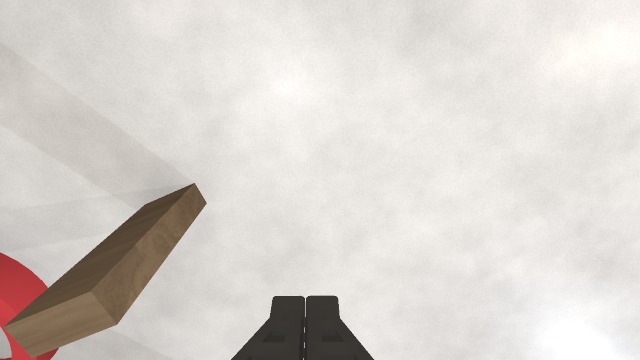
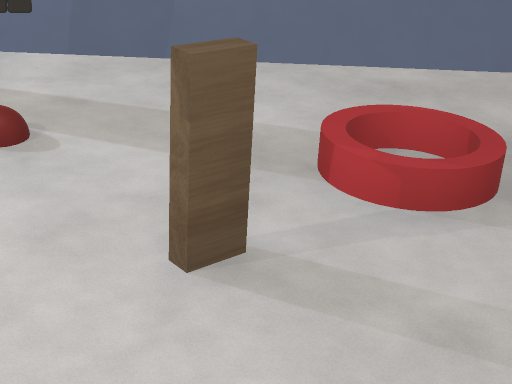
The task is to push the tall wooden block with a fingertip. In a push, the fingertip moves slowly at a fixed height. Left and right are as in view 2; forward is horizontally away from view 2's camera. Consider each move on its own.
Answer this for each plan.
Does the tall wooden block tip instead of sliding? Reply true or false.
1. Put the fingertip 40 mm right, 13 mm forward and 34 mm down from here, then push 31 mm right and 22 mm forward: true
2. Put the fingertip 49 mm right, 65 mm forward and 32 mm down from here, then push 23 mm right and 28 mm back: true
